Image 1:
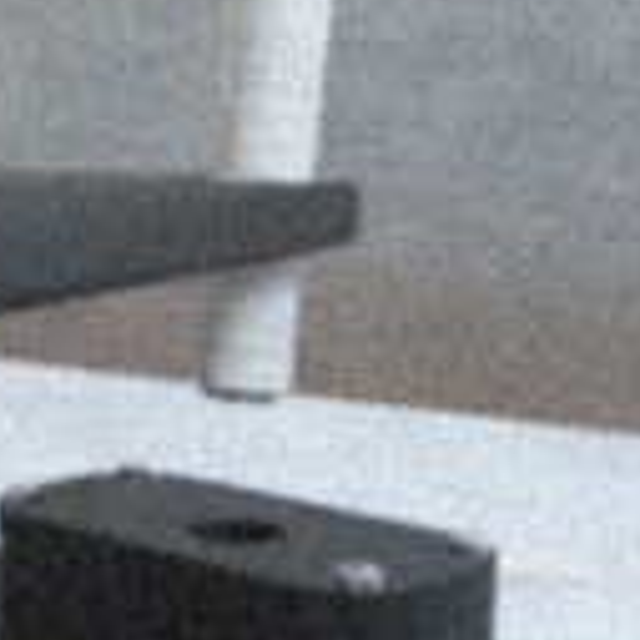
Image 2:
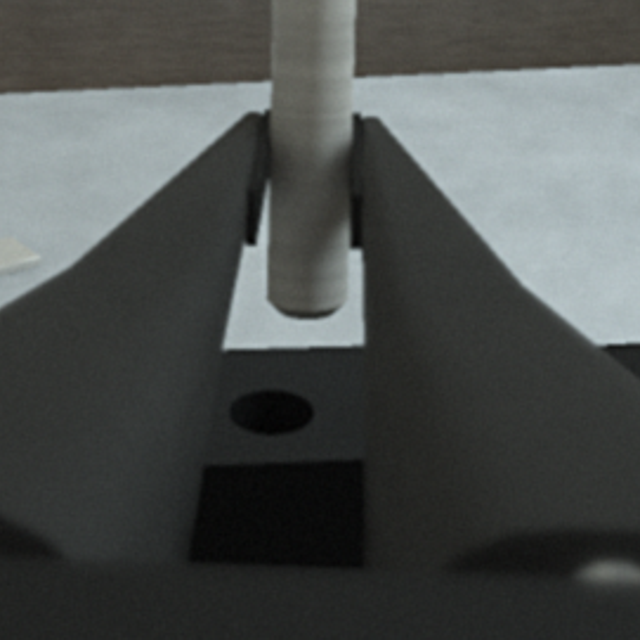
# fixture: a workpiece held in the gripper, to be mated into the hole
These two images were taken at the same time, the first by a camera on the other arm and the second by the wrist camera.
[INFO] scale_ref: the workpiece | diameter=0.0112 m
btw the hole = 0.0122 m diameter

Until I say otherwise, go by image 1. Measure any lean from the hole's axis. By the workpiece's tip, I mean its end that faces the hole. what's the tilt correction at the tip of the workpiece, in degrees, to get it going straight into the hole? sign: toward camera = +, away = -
-5°

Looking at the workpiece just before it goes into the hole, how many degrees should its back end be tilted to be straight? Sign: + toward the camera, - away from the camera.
+5°

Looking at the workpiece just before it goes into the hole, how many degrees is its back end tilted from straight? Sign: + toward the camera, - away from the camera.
-5°

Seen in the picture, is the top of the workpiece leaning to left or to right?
right

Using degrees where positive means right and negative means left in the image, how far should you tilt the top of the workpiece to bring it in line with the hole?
-5°

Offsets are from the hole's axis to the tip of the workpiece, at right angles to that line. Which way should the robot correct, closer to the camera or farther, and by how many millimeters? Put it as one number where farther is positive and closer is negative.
+5.8 mm

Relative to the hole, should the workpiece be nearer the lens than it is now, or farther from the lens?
Farther
